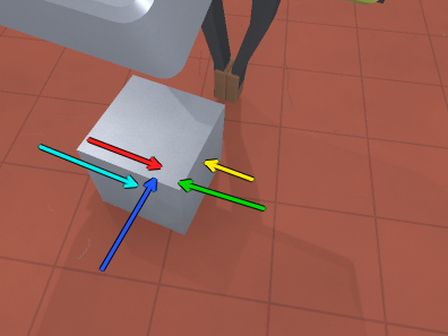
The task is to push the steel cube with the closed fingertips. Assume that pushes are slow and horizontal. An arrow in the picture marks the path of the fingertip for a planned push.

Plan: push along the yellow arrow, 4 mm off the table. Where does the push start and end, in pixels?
From (252, 179) to (206, 162)

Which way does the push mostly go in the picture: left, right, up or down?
left

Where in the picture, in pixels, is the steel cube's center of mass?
(159, 156)

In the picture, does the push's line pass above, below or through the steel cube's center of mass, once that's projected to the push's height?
Above it

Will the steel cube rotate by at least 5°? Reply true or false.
true
